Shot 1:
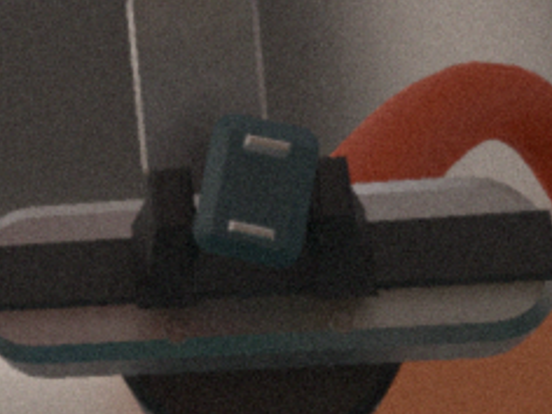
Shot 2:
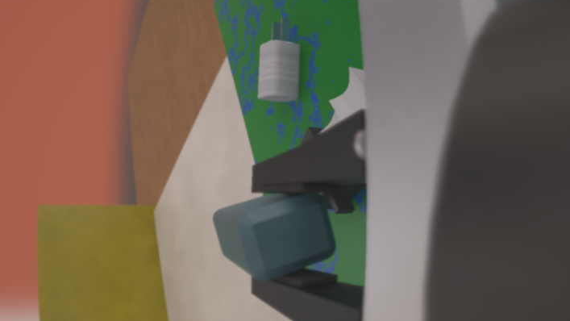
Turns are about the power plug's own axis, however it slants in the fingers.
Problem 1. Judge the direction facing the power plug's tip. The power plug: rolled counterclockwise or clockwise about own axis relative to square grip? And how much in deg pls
clockwise, 17°
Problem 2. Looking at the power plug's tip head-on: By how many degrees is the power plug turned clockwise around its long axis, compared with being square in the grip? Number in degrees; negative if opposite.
17
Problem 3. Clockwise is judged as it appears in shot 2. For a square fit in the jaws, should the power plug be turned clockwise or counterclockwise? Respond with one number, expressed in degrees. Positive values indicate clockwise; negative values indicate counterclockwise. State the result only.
17
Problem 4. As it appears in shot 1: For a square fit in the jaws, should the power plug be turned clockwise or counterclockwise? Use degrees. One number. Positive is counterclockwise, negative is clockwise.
17
